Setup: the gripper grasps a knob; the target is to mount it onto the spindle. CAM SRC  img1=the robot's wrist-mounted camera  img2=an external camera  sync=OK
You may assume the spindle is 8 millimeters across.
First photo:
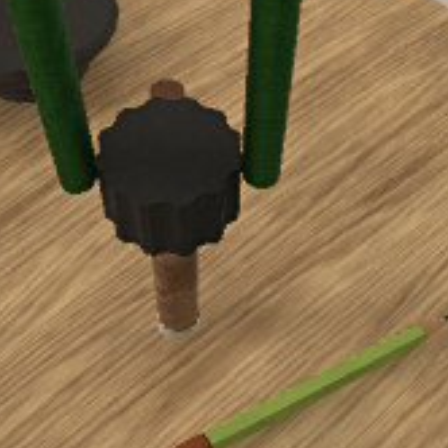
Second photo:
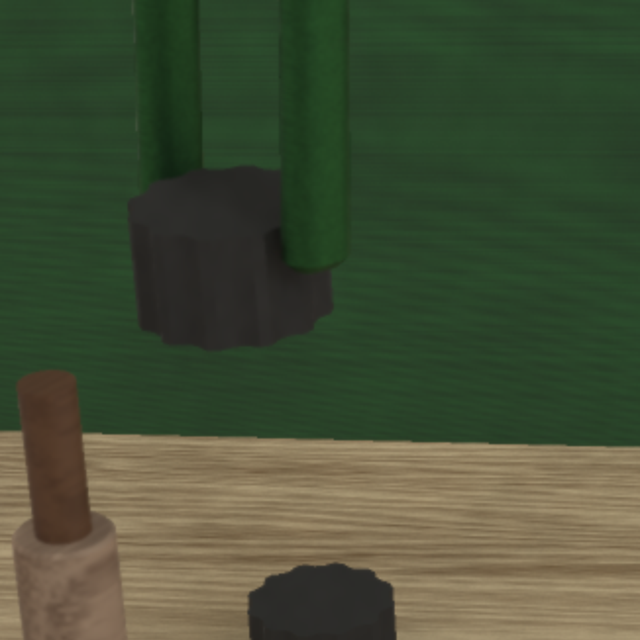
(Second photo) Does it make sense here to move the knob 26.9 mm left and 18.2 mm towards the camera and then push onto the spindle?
Yes. It's already straight, so go ahead.
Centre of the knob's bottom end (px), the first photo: (172,200)
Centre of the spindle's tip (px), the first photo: (167,90)
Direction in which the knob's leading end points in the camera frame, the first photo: [0.01, 0.40, 0.91]
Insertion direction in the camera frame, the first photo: [-0.01, 0.39, 0.92]
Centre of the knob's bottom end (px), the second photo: (235,309)
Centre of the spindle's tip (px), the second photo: (46,382)
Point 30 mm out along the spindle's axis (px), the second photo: (22,174)
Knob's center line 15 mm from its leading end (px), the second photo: (227,211)
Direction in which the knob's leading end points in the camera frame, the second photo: [0.07, 0.91, 0.40]
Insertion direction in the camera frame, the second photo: [0.07, 0.92, 0.38]
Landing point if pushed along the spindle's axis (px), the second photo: (235,311)
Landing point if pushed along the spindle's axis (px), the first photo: (172,201)

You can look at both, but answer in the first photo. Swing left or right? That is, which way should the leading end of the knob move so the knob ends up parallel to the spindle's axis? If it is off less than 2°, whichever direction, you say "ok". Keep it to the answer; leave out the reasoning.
ok

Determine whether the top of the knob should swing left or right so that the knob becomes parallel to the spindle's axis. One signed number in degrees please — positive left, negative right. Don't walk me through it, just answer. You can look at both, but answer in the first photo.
-1
